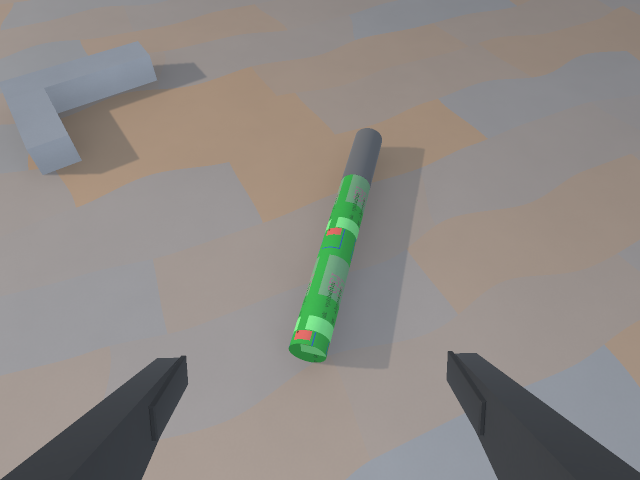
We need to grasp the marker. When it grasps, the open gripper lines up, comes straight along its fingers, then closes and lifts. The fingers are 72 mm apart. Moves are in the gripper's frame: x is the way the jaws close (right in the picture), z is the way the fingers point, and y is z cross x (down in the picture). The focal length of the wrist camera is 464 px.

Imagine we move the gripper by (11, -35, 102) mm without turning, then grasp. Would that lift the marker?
No
